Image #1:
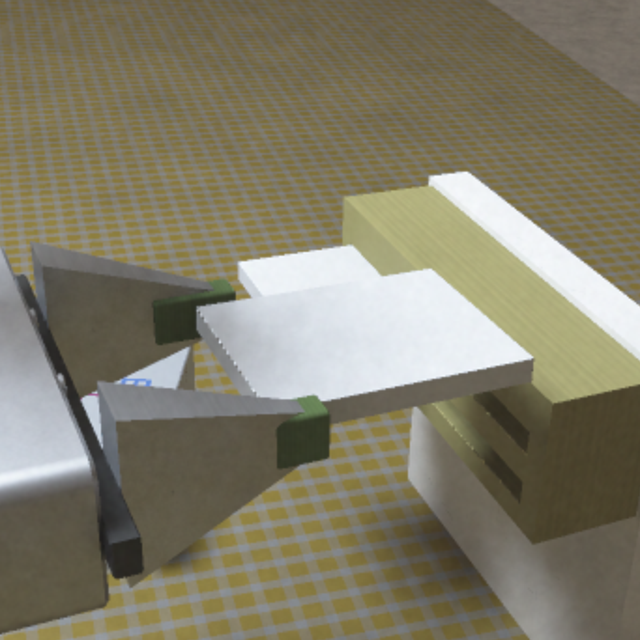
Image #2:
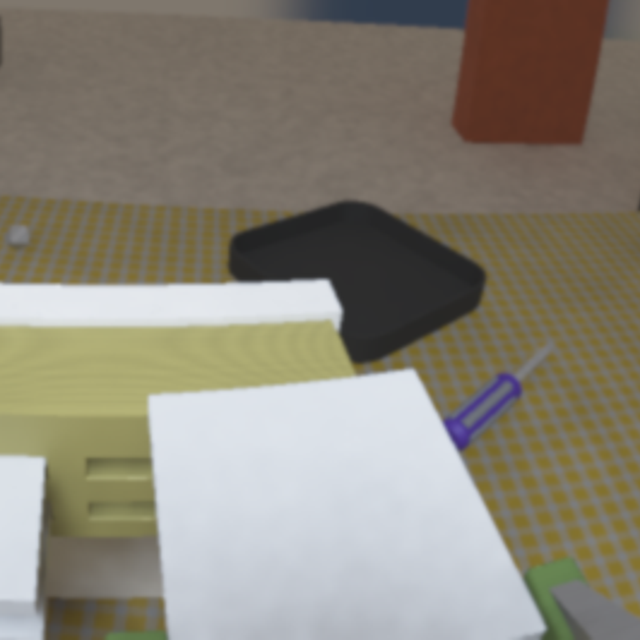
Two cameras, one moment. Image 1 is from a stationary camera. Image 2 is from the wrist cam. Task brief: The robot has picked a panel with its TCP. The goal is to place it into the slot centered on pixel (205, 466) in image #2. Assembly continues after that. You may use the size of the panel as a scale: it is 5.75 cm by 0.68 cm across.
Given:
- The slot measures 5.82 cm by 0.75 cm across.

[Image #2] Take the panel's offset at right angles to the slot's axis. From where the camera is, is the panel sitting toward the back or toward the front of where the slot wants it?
front
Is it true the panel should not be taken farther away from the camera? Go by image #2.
No
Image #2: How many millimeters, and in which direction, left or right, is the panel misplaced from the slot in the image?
21 mm, right
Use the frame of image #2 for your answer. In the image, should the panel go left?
Yes
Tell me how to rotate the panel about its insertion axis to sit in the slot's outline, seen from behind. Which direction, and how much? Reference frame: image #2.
Clockwise, 2.6 degrees
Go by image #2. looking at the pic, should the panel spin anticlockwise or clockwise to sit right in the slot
clockwise
